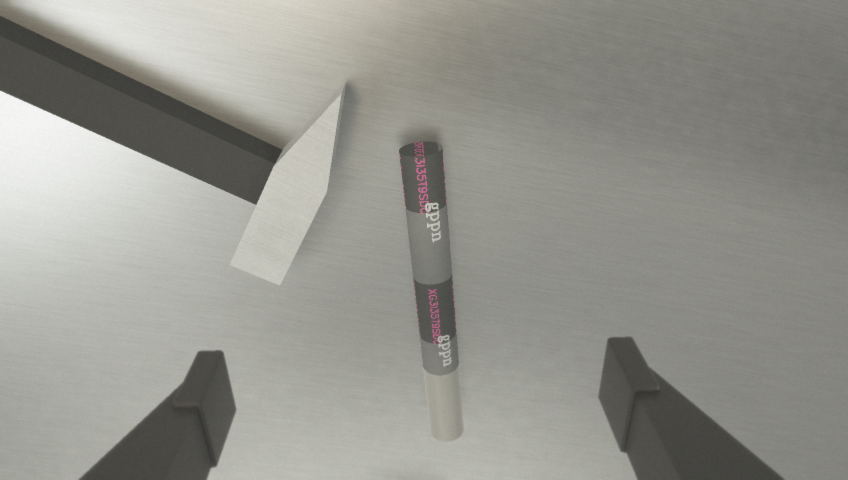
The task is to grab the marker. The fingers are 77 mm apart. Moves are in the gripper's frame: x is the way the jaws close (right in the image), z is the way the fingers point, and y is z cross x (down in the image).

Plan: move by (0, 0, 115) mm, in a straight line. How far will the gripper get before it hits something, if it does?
About 98 mm

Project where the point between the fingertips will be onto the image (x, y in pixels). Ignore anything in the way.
(411, 171)
